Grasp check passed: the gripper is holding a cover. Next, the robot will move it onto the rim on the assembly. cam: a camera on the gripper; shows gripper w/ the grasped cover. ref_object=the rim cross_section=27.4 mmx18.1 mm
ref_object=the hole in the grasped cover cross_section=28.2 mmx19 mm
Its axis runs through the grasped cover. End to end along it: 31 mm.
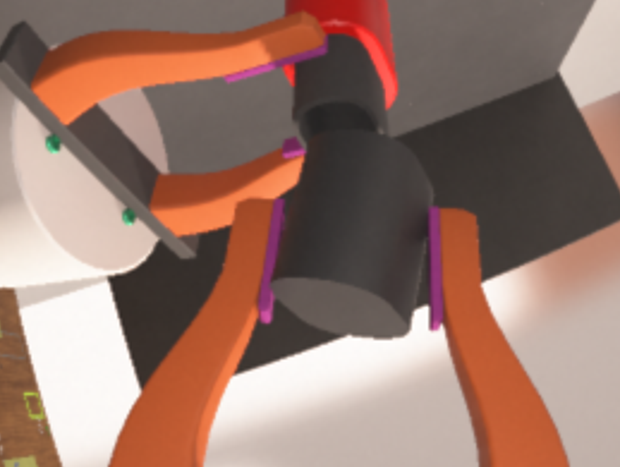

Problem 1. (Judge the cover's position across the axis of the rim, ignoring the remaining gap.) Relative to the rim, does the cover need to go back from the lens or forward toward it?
Back from the lens, 2.3 mm.
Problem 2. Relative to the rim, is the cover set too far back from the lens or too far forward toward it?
Too far forward toward the lens, 2.3 mm.
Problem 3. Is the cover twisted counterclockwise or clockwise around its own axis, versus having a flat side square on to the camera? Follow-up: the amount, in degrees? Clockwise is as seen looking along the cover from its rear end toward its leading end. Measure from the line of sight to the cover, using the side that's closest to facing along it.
Counterclockwise, 26°
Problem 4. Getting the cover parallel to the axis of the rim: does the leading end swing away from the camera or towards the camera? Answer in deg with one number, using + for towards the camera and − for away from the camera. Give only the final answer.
-10
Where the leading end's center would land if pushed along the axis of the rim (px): (368, 131)
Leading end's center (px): (371, 172)
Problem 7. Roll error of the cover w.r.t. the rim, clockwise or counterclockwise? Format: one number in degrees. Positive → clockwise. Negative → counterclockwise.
0
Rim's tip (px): (342, 140)
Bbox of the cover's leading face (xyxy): [307, 127, 433, 209]
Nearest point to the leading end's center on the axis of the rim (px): (344, 180)
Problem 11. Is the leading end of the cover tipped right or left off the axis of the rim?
Right
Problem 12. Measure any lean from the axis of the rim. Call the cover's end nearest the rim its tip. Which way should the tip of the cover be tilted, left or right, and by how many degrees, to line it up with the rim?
Left, 14 degrees
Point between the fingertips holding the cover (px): (356, 209)
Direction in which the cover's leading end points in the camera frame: [0.19, -0.79, 0.59]
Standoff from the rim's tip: 11.5 mm
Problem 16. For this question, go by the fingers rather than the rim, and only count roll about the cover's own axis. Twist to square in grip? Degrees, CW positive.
+22°
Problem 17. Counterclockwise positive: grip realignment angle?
-22°
